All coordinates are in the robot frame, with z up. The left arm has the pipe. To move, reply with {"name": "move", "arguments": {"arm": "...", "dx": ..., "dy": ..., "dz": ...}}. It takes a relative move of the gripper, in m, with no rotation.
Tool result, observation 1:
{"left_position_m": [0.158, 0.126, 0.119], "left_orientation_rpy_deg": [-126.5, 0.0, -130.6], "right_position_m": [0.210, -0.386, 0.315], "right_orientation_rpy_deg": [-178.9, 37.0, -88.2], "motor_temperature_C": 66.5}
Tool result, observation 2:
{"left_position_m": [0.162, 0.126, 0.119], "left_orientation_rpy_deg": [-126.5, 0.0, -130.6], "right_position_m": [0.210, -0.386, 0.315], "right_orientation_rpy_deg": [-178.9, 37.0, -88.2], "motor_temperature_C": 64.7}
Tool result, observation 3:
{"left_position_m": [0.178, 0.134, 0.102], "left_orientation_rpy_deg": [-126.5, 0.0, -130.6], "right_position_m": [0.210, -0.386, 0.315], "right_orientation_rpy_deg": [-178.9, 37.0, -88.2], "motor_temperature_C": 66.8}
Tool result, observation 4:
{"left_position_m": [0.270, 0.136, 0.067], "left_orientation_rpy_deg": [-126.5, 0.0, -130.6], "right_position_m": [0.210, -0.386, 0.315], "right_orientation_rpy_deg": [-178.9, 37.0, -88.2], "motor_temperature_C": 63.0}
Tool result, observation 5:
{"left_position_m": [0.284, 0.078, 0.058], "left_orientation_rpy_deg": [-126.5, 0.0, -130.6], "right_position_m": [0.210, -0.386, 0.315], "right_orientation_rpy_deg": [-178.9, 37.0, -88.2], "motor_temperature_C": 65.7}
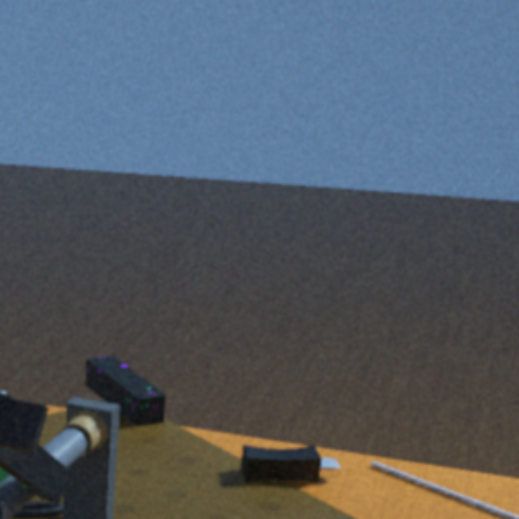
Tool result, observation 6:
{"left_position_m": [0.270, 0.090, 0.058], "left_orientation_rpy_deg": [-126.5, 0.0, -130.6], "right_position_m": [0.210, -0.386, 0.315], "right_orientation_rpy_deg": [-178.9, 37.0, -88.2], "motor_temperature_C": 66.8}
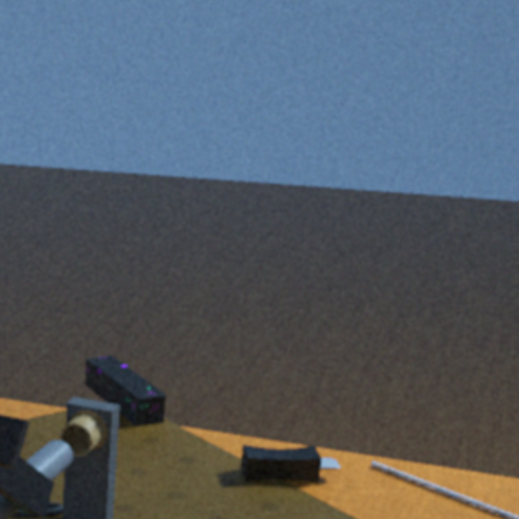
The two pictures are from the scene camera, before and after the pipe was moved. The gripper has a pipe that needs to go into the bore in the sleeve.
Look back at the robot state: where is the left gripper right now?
[0.270, 0.090, 0.058]
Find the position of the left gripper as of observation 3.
[0.178, 0.134, 0.102]
